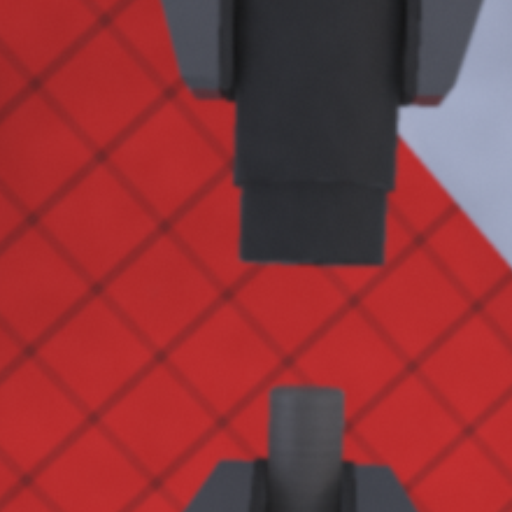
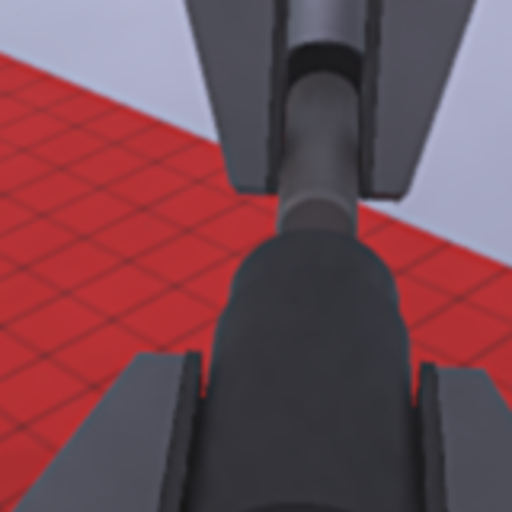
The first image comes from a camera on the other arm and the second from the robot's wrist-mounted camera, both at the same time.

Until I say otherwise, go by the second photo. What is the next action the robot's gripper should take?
It's lined up and straight, so guide it straight on.
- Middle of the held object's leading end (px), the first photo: (311, 264)
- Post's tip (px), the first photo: (307, 387)
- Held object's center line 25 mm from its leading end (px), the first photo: (319, 38)
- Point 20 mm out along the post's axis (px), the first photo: (313, 212)
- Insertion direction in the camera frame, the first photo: [-0.03, 0.99, 0.11]
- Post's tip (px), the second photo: (317, 230)
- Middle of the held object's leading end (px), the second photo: (313, 301)
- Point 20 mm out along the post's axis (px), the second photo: (312, 334)
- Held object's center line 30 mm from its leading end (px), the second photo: (304, 498)
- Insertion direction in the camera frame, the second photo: [0.03, -0.54, 0.84]
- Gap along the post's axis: 14.2 mm
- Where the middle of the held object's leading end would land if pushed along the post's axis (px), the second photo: (317, 230)
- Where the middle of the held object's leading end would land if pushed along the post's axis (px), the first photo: (307, 387)

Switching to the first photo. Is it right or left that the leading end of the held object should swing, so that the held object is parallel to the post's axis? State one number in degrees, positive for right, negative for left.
0
